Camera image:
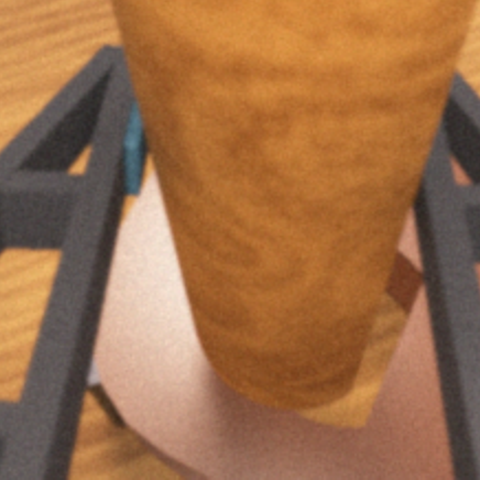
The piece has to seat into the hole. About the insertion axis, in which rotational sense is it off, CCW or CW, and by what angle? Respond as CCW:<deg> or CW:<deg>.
CCW:24
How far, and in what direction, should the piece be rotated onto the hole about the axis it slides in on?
24 degrees clockwise
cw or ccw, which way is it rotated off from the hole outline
ccw
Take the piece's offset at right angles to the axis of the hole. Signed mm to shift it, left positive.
-7.2 mm
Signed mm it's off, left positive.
7.2 mm
